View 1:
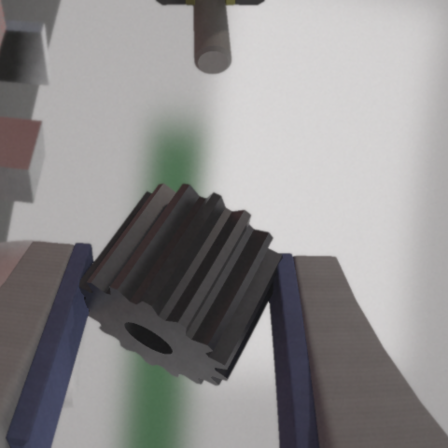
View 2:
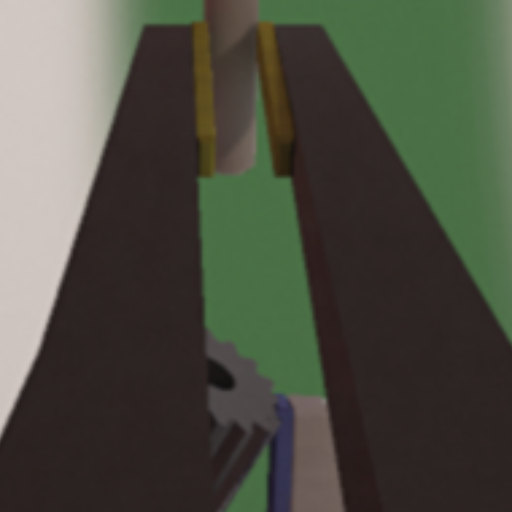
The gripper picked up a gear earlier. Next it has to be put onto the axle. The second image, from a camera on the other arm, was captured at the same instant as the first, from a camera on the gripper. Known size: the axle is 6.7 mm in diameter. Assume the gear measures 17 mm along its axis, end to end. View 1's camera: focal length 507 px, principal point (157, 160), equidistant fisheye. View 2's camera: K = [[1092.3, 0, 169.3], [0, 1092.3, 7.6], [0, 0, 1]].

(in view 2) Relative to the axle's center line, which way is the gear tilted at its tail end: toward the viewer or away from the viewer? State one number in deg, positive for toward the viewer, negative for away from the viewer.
5
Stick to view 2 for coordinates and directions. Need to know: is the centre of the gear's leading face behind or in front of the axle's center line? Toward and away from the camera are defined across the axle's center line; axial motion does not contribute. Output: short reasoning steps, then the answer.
View 2: leading end at (213, 372), axle at (228, 166)
View 1: leading end at (209, 240), axle at (213, 62)
Let g be the gap along the axis, d the offset away from view 2's camera, and s the offset to the right in view 2
s ≈ -1.5 mm
In view 2 it looks 28.3 mm out along the axis: 0.9 g - 0.43 d = 28.3
In view 1 it looks 24.2 mm out along the axis: 0.65 g + 0.76 d + 0.01 s = 24.2
Solving: g = 33.1 mm, d = 3.5 mm
Final answer: behind
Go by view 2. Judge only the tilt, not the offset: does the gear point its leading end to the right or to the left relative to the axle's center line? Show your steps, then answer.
Leading end at (213, 372)
10 mm back along its center line: (179, 429)
If it were straight, that would be at (212, 433)
The difference has a component of 33.0 px to the left
At about 7.14 px/mm, that's 33.0 / 7.14 = 4.6 mm
Its tail end leans asin(4.6 / 10) = 27° that way, so its leading end points to the right
Final answer: right
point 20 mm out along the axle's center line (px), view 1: (217, 151)
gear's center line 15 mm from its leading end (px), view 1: (154, 328)
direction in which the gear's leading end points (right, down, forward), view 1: [0.50, -0.66, 0.55]
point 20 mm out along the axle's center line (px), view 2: (225, 305)
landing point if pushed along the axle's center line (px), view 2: (216, 153)
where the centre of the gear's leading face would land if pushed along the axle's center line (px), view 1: (205, 78)
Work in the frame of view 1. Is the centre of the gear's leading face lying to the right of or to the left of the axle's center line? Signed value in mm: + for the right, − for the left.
-1.5
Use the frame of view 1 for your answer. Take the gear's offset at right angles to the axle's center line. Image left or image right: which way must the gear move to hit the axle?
Image right
